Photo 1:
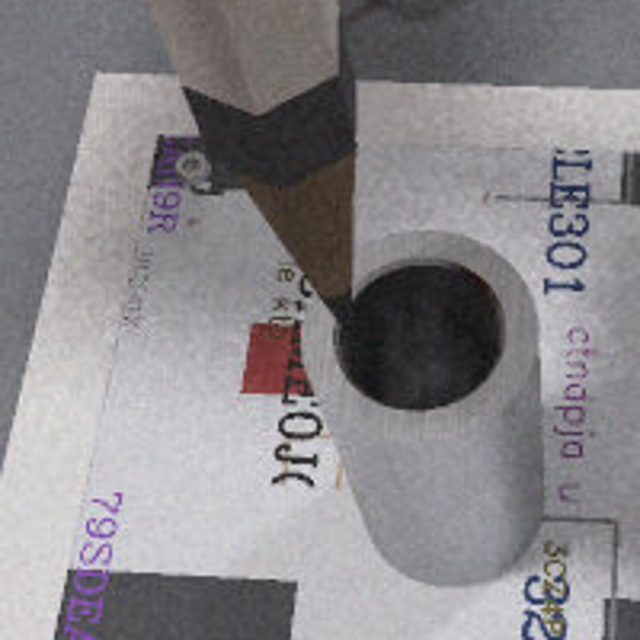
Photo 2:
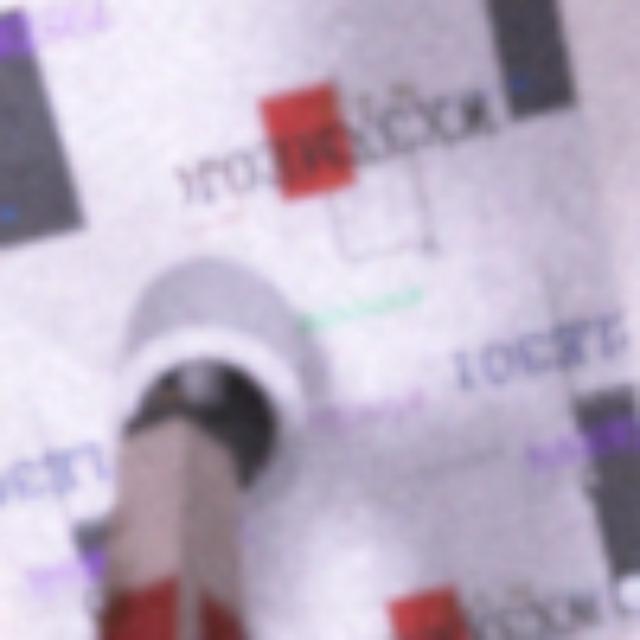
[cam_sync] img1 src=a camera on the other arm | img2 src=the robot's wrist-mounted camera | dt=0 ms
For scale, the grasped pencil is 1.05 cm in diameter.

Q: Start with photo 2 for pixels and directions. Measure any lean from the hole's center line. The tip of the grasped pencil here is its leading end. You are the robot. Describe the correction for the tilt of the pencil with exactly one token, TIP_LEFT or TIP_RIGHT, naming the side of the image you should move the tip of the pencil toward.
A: TIP_RIGHT
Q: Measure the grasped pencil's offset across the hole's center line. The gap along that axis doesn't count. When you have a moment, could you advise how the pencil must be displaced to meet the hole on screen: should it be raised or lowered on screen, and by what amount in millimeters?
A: Lowered, 5 mm
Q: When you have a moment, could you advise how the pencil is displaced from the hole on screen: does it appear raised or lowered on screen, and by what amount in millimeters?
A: Raised, 5 mm
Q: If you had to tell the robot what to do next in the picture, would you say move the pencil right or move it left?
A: I'd say move it right.
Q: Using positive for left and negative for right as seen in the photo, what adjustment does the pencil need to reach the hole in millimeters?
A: -3 mm
